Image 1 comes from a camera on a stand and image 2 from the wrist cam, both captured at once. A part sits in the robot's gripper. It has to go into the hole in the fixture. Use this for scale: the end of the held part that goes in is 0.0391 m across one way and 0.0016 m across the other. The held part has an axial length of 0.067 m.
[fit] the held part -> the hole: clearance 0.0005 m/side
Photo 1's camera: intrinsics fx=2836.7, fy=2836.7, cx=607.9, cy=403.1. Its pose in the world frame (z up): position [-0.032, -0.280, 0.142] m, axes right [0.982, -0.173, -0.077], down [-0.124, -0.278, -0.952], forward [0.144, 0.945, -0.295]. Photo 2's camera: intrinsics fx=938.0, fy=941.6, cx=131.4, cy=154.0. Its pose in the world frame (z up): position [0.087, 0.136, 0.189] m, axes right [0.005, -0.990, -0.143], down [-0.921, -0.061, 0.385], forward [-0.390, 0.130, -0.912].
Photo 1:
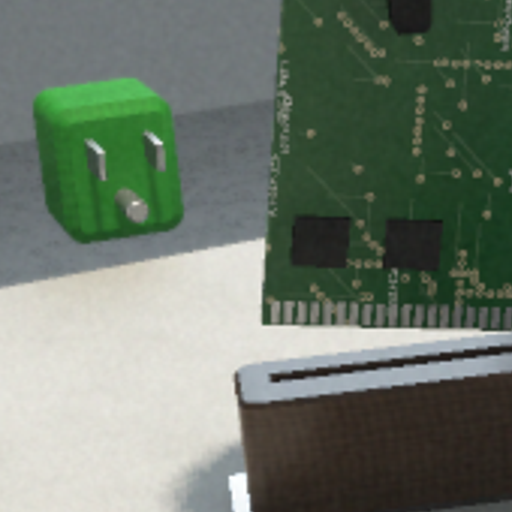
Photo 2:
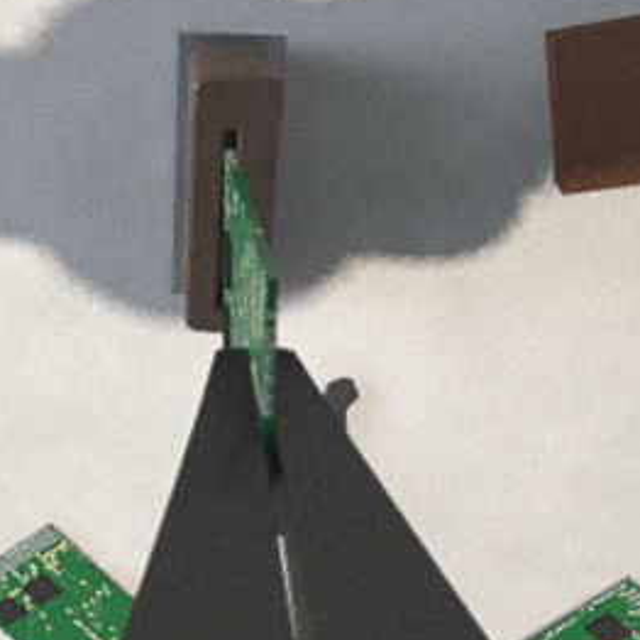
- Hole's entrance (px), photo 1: (402, 362)
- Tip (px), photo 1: (388, 326)
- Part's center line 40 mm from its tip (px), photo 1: (409, 75)
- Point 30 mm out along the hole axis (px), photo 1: (385, 178)
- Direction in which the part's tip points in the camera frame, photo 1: [-0.11, 0.92, 0.37]
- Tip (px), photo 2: (228, 247)
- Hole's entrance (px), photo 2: (226, 225)
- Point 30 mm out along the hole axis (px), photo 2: (237, 306)
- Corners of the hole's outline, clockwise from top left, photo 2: (224, 131), (238, 131), (228, 311), (216, 311)
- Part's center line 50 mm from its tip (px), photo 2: (254, 363)
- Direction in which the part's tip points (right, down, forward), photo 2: [0.03, -0.23, 0.97]
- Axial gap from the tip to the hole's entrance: 6.1 mm
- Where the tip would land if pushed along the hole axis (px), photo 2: (226, 232)
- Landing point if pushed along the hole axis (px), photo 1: (391, 363)
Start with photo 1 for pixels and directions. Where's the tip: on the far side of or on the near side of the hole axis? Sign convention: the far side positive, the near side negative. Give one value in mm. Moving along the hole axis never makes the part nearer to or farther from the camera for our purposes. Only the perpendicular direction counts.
-0.2
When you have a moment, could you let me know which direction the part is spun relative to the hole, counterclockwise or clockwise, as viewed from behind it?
Counterclockwise
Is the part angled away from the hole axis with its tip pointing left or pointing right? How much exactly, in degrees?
Left, 9.5 deg
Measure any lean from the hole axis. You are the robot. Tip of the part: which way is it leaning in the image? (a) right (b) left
b
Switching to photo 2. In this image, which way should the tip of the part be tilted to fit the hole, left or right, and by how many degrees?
Right, 1.7 degrees
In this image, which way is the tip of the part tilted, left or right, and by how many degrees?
Left, 1.7 degrees
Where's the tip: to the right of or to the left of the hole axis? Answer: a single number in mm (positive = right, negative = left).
-0.2
